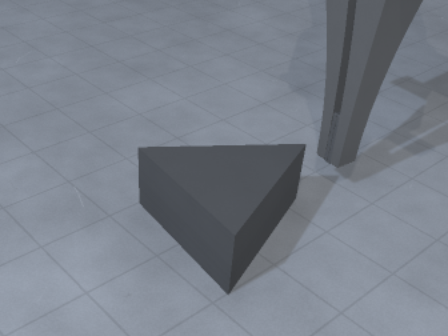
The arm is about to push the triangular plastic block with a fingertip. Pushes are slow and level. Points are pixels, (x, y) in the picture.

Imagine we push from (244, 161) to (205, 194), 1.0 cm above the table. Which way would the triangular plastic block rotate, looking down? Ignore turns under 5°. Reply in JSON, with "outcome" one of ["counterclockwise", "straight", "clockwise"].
{"outcome": "counterclockwise"}
